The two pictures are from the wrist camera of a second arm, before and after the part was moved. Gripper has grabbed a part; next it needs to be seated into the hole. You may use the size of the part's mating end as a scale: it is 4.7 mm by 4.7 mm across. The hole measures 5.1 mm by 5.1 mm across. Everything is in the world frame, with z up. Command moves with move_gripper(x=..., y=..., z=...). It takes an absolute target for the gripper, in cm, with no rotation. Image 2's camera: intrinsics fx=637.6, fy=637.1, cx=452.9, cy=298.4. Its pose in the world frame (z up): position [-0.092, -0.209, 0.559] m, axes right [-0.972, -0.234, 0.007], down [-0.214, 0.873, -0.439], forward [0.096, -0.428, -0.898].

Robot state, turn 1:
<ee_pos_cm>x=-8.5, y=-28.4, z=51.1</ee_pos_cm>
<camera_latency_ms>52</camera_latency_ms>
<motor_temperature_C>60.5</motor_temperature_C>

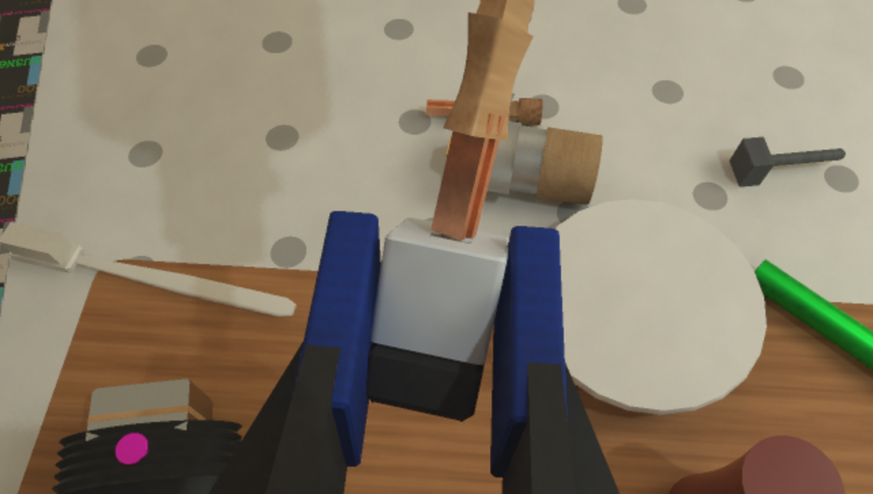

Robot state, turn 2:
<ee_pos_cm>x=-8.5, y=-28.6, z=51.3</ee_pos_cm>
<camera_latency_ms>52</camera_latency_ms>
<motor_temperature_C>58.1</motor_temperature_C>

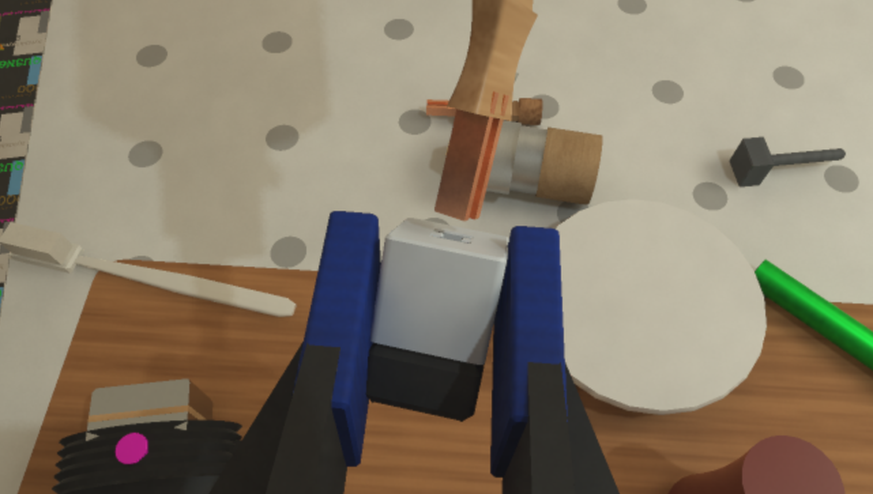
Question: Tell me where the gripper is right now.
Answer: x=-8.5, y=-28.6, z=51.3
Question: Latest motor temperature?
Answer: 58.1 C
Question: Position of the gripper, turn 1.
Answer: x=-8.5, y=-28.4, z=51.1
